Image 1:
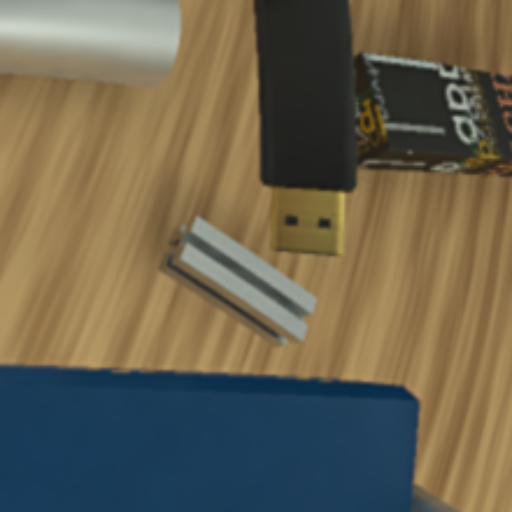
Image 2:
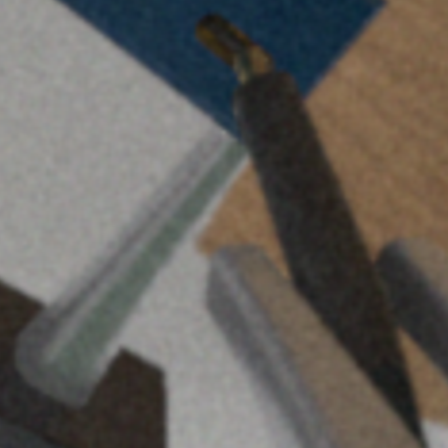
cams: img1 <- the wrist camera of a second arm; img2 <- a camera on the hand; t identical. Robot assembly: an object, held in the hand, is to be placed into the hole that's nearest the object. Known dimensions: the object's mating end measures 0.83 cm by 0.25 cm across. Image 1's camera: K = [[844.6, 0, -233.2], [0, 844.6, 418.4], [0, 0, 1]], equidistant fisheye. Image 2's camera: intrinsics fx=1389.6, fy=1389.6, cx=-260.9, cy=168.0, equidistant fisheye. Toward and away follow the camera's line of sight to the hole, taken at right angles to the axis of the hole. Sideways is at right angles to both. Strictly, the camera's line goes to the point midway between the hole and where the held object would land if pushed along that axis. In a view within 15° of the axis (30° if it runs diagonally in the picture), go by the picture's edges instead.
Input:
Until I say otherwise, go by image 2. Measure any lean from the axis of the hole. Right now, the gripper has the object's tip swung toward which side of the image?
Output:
Right
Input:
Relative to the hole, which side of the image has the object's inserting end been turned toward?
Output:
Right
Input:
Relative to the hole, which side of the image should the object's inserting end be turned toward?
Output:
Left
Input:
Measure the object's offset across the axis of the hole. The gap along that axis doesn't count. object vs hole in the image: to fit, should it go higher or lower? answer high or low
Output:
low
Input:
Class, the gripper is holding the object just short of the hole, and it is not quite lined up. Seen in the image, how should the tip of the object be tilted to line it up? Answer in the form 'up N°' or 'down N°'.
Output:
down 5°
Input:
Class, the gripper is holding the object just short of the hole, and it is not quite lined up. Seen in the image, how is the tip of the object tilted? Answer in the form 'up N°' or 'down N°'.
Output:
up 5°
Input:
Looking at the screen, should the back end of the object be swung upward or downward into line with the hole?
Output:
upward
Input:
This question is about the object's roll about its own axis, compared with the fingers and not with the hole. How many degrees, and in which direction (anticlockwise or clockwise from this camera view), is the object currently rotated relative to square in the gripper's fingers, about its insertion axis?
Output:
26°, anticlockwise
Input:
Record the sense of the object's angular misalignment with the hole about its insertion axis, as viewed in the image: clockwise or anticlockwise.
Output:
clockwise
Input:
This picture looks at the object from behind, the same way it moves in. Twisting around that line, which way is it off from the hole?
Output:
Clockwise.
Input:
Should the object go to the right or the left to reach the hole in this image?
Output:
The right
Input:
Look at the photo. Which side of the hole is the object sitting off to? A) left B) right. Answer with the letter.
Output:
A
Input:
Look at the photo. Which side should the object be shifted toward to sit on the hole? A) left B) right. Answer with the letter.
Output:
B
